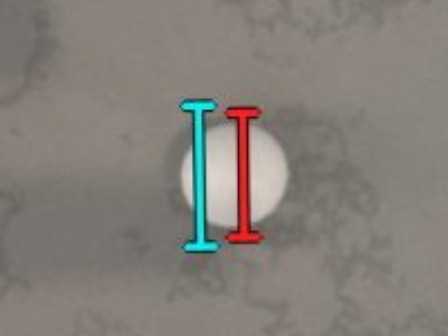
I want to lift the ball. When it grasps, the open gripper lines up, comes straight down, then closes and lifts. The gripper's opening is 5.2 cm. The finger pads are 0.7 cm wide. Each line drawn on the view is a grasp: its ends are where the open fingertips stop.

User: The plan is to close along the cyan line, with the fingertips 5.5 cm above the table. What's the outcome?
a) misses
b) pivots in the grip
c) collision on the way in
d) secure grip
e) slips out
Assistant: a
